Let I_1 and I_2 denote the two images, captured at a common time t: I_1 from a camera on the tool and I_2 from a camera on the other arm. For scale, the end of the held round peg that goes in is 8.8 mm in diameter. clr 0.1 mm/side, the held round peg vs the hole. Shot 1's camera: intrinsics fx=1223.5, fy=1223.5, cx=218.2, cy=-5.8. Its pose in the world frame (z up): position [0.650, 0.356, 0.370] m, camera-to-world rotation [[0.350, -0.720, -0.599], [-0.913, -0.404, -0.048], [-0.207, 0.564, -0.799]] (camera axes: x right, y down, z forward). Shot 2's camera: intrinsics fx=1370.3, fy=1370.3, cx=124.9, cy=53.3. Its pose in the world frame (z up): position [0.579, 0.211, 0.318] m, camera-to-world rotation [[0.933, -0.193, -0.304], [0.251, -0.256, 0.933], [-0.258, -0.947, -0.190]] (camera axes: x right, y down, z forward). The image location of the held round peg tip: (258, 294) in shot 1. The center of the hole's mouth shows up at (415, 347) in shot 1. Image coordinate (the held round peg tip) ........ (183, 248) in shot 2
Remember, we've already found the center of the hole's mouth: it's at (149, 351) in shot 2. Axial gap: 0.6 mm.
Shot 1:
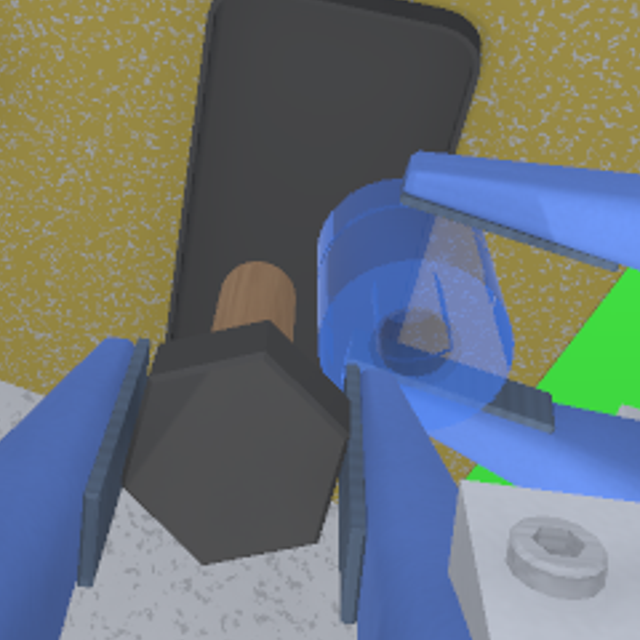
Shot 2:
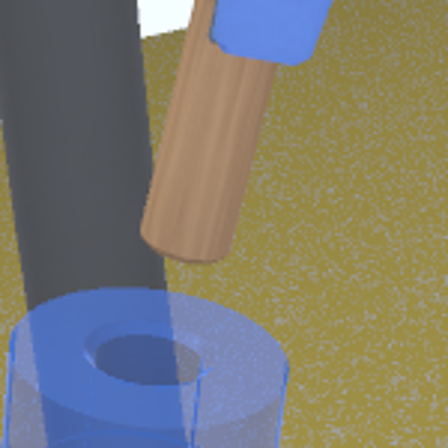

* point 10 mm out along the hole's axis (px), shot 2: (160, 240)
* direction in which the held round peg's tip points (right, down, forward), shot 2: [-0.21, 0.95, 0.24]
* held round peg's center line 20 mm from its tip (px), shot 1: (247, 370)
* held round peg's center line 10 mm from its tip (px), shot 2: (206, 151)
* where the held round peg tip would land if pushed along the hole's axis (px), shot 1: (258, 292)
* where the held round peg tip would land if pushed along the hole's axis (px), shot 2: (182, 253)
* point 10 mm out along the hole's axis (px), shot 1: (423, 397)

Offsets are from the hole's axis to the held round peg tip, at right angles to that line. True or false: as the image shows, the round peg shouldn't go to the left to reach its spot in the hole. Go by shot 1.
True

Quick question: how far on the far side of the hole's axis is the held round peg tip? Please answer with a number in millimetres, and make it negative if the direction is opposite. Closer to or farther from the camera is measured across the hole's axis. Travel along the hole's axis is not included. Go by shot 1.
-8

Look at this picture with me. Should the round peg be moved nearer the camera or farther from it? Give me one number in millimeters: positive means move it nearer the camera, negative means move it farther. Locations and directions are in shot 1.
-8 mm

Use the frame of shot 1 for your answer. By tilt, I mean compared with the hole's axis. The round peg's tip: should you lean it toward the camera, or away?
toward

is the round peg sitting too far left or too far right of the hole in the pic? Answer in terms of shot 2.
too far right
